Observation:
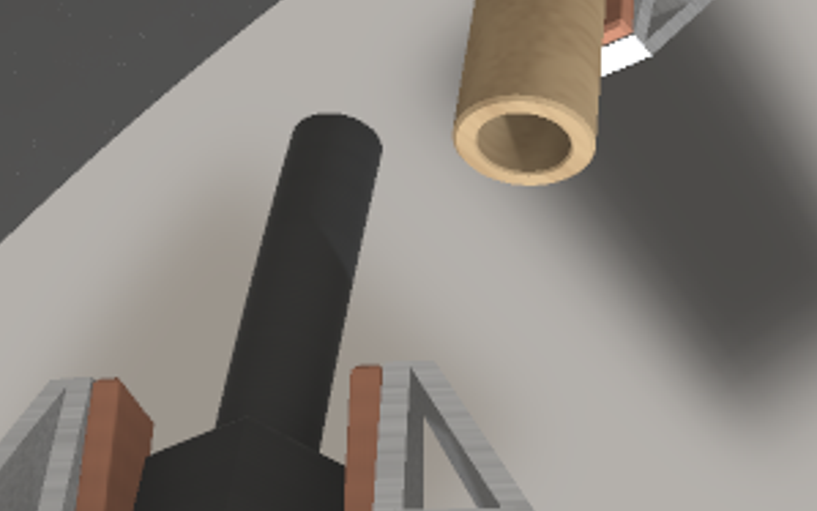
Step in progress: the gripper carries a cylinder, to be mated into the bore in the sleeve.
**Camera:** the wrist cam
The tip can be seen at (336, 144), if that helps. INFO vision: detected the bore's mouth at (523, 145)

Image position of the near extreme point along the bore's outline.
(531, 116)
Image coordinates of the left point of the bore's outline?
(476, 137)
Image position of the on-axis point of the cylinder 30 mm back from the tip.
(262, 462)
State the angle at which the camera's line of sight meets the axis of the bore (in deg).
51.2 degrees
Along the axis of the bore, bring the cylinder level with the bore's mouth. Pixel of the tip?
(344, 111)
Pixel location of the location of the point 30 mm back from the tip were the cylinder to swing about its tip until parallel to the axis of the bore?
(271, 470)
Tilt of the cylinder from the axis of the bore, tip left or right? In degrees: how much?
right, 1.2 degrees
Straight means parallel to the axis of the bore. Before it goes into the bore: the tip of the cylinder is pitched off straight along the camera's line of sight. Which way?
Away from the lens
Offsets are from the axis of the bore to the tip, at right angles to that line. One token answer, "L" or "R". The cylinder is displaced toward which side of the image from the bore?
L
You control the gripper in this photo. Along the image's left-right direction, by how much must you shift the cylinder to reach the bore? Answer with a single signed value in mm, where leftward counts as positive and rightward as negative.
-15.9 mm
